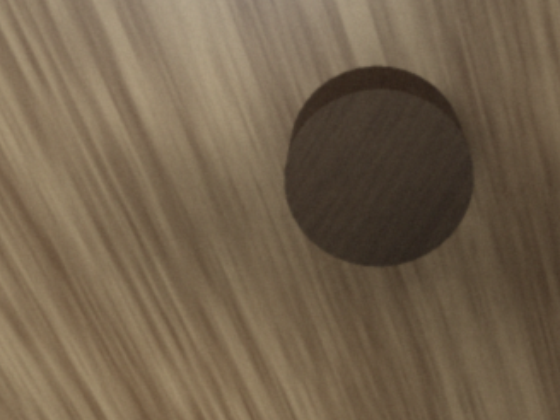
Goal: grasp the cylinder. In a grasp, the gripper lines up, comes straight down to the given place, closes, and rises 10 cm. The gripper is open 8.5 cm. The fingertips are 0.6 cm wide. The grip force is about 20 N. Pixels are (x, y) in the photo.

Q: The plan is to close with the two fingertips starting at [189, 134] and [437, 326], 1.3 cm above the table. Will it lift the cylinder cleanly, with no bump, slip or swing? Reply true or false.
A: false
